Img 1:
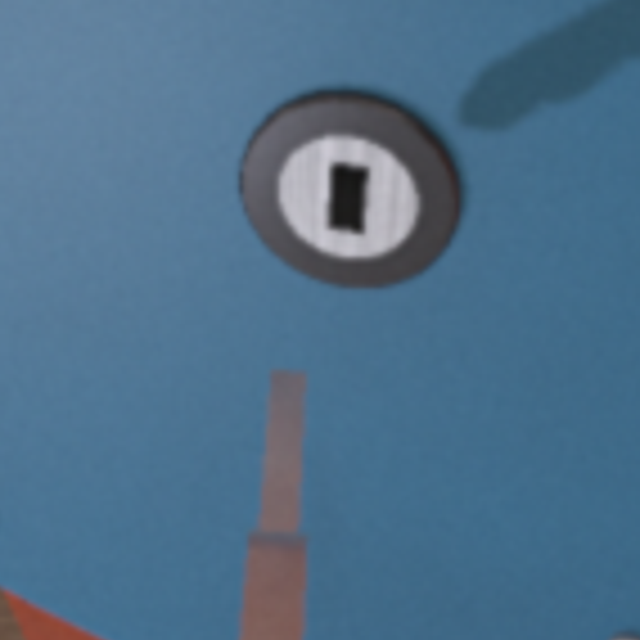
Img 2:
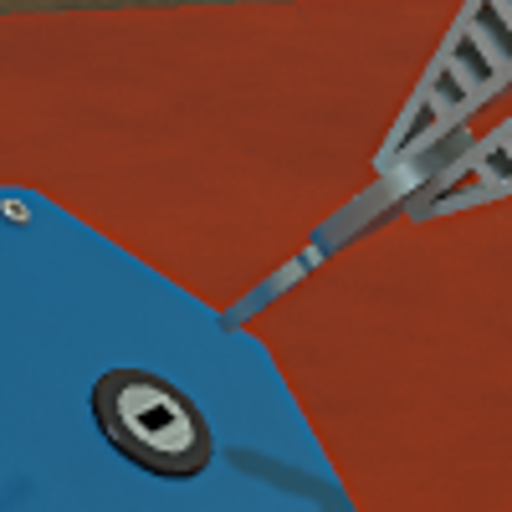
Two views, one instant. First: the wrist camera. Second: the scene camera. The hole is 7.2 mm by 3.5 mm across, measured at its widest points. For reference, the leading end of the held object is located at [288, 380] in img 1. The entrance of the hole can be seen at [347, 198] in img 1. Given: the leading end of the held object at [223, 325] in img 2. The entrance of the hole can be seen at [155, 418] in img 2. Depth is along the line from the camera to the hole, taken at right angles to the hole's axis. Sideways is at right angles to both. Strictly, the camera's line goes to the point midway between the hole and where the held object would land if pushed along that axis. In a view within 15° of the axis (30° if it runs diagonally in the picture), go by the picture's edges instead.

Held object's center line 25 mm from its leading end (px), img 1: [273, 608]
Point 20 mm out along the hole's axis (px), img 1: [298, 328]
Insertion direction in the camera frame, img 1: [0.29, -0.62, 0.73]
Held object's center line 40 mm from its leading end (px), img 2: [413, 179]
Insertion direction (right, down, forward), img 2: [-0.48, 0.64, 0.60]
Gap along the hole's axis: 22.4 mm
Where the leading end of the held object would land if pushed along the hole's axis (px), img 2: [142, 425]
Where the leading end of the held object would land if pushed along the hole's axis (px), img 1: [344, 229]
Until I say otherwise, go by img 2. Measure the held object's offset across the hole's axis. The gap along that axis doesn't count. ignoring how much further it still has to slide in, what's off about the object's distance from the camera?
it's too close
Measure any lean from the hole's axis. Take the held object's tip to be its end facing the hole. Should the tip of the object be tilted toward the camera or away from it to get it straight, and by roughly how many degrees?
Toward the camera, 3°
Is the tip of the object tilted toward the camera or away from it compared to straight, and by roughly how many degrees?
Away from the camera, 3°
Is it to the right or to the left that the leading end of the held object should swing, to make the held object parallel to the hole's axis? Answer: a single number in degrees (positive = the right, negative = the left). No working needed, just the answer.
10
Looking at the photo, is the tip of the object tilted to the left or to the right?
To the left.
